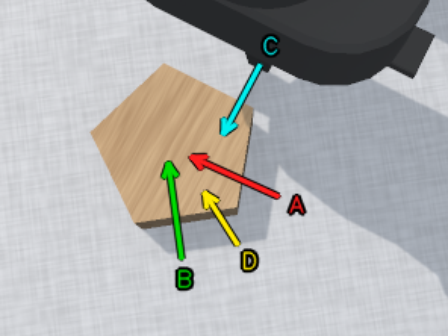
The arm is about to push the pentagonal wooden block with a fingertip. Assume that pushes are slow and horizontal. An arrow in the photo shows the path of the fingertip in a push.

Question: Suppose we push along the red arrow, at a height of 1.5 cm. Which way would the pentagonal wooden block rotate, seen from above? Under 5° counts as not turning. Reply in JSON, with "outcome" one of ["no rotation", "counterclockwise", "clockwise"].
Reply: {"outcome": "no rotation"}
